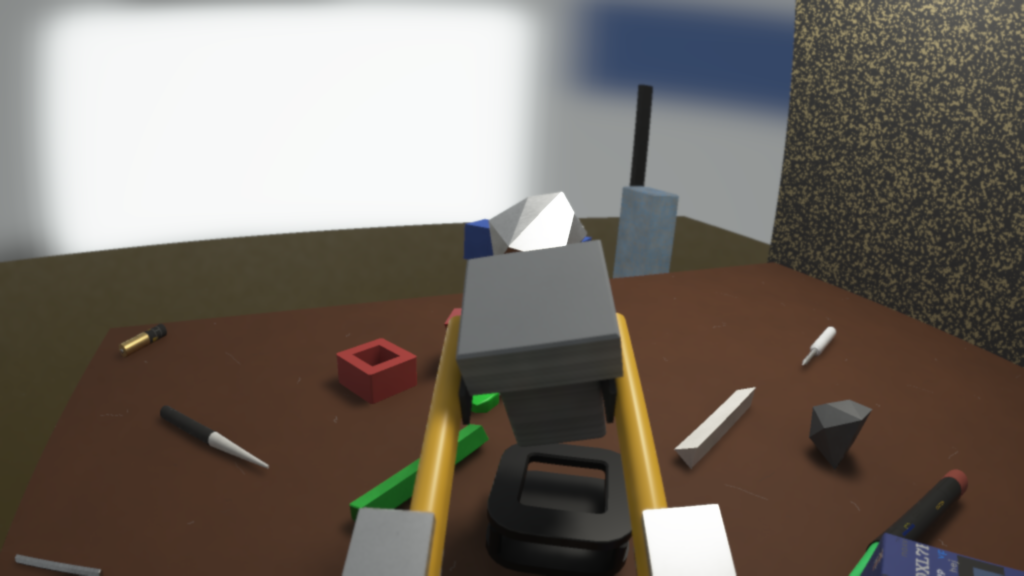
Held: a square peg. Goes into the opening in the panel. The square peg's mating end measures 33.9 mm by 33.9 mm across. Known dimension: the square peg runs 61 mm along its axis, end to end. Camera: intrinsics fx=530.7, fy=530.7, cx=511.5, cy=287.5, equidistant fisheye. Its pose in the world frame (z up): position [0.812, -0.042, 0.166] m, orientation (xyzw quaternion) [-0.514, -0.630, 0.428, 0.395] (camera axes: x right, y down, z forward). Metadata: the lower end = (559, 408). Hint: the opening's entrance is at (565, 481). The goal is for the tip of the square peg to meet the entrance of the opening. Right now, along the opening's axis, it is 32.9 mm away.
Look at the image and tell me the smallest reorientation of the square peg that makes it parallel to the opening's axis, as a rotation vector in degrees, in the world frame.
[-11, -23, 0]
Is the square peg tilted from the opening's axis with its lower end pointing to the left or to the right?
Right
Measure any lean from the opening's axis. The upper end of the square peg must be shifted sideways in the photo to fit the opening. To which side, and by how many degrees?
Right, 11°
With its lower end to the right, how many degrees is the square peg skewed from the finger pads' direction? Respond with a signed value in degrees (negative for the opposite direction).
9
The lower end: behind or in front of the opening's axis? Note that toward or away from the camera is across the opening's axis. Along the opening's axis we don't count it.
Behind
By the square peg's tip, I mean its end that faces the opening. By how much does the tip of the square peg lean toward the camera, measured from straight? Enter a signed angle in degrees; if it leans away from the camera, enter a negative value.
-23°
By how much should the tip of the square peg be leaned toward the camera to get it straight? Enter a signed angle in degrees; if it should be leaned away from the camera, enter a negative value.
23°
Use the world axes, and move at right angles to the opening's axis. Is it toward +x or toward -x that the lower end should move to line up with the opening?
+x
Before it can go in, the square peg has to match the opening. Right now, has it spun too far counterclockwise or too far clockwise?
counterclockwise
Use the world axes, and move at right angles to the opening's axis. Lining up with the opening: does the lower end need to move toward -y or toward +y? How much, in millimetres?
+y, 6.1 mm
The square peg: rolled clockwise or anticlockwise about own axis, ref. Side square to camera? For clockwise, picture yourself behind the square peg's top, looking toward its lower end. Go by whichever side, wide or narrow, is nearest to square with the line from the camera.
Clockwise
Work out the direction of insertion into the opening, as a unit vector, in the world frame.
[0.00, 0.00, -1.00]
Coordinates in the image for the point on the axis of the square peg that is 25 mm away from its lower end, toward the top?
(550, 367)
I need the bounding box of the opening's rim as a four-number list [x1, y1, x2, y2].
[518, 452, 606, 513]
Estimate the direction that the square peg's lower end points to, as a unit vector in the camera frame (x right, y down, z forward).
[0.19, 0.75, 0.63]
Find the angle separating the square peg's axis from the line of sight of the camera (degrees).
37 degrees
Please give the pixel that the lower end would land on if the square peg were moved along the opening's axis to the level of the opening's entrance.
(551, 473)
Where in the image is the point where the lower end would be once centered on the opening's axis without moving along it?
(574, 416)
